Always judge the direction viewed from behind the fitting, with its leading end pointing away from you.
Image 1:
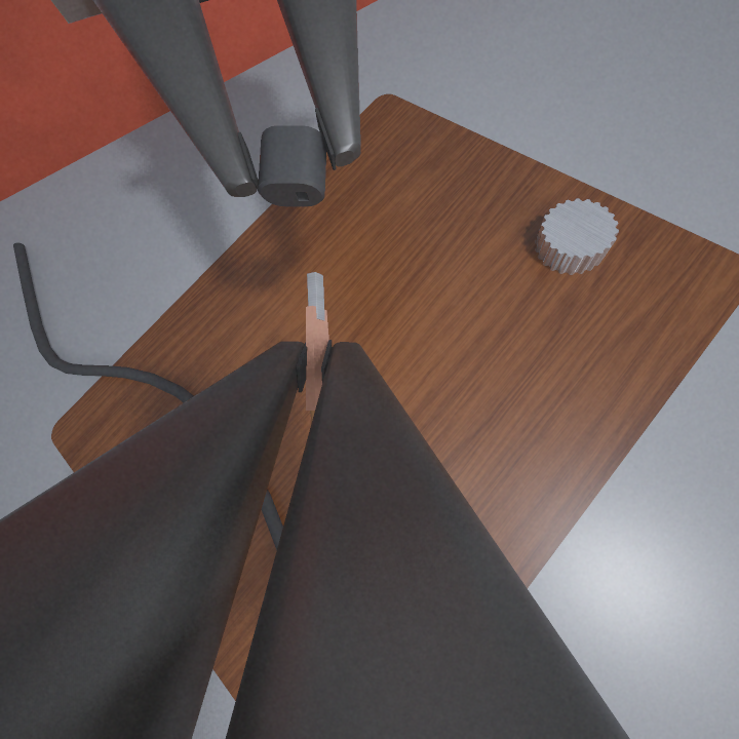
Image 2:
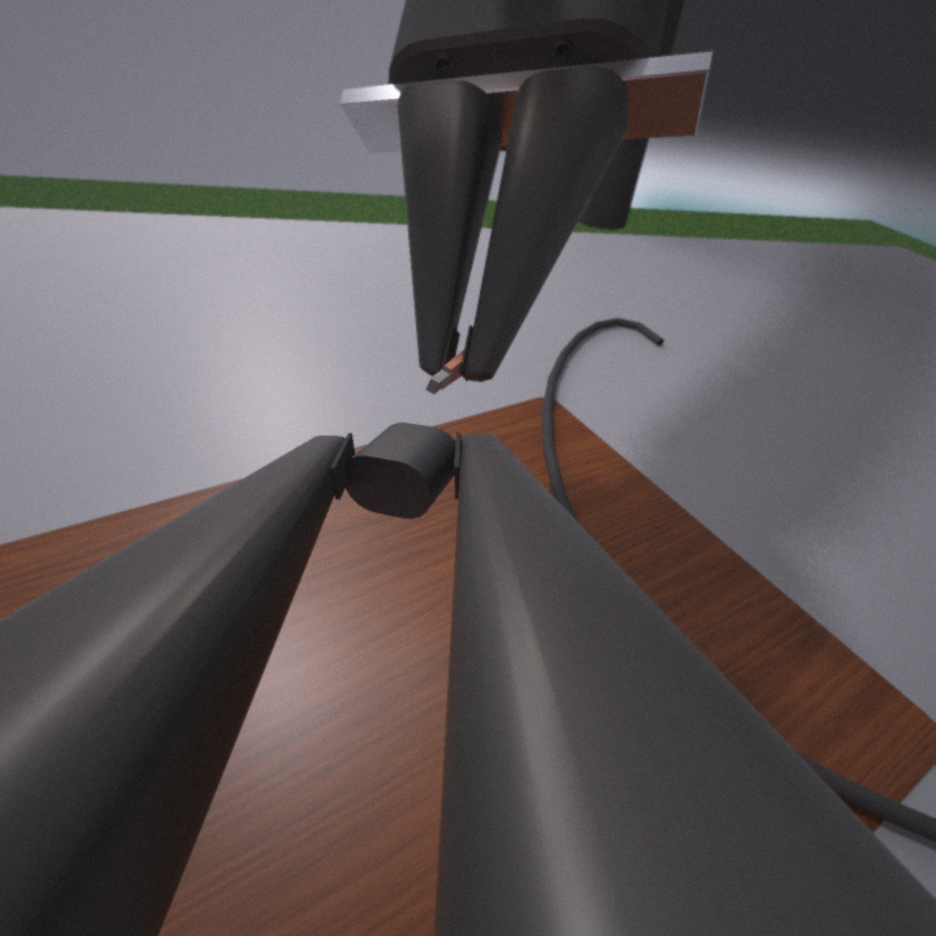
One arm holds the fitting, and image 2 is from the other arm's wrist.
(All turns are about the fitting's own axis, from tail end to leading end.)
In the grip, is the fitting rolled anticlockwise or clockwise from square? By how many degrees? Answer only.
anticlockwise, 25 degrees
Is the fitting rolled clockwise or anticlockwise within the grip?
anticlockwise
